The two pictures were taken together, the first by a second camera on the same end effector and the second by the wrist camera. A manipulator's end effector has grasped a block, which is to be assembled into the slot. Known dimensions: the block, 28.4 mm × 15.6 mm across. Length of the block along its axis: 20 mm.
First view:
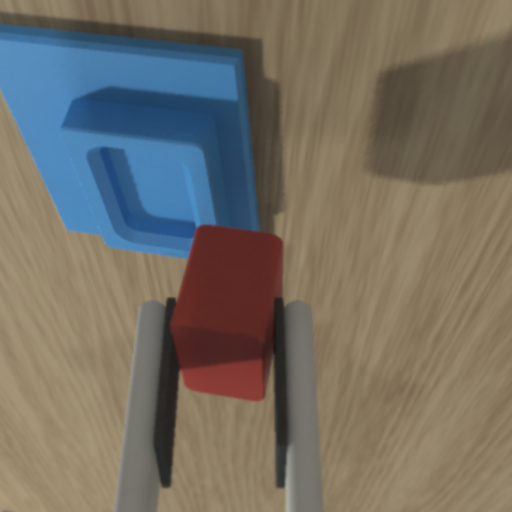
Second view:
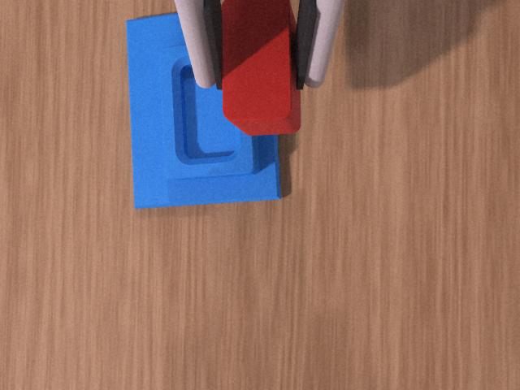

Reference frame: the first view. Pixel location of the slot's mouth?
(148, 203)
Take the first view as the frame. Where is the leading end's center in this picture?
(242, 270)
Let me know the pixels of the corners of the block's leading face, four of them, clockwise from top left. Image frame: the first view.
(194, 221), (284, 234), (282, 312), (206, 300)
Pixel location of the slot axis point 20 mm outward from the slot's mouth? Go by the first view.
(121, 288)
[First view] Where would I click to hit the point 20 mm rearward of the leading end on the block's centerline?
(220, 366)
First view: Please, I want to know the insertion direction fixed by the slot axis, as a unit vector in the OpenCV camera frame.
[0.20, -0.87, 0.45]
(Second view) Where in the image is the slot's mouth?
(205, 108)
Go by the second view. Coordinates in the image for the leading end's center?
(270, 81)
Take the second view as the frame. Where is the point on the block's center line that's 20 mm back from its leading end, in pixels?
(255, 56)
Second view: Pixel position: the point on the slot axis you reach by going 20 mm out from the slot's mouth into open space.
(181, 92)
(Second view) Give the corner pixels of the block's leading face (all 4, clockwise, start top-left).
(240, 30), (298, 25), (301, 133), (242, 136)
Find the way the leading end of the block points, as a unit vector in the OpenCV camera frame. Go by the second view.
[0.18, 0.05, 0.98]
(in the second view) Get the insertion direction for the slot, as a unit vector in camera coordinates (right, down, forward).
[0.20, 0.04, 0.98]
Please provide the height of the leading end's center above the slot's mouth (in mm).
13.5 mm
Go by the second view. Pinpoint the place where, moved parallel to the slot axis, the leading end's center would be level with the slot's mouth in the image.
(278, 93)
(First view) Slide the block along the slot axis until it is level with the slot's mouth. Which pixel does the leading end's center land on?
(256, 211)
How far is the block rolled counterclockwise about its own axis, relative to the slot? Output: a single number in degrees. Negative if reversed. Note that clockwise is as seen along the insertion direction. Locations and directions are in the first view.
-2
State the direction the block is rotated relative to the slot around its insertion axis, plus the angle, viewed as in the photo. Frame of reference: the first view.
clockwise, 2°
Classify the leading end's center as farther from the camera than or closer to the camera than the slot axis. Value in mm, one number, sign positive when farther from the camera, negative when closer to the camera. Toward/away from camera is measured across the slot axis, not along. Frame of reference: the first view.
-8.1
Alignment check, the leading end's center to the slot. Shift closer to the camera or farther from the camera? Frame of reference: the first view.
farther
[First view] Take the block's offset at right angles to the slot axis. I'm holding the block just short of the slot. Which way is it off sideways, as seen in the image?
Right.
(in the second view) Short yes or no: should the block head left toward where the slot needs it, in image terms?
Yes
